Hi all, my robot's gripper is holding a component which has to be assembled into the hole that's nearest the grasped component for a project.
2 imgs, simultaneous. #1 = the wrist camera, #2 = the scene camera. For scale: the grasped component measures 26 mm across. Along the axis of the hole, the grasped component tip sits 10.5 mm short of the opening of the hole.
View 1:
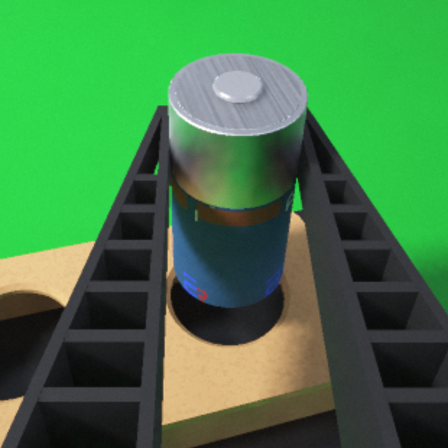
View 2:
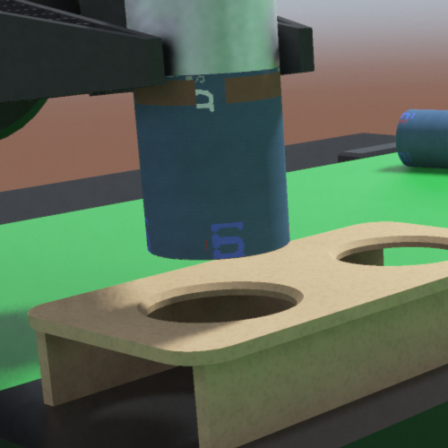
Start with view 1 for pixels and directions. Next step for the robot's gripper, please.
It's lined up and straight, so slide it straight in.
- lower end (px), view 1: (228, 261)
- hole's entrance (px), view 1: (227, 290)
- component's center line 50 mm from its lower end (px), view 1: (237, 89)
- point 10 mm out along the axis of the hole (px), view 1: (228, 264)
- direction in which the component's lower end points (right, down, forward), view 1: [0.00, 0.79, 0.62]
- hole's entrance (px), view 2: (221, 300)
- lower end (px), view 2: (219, 246)
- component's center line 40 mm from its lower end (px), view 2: (202, 20)
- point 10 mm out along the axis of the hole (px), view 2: (217, 248)
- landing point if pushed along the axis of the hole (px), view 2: (223, 301)
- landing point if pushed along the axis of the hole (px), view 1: (226, 288)
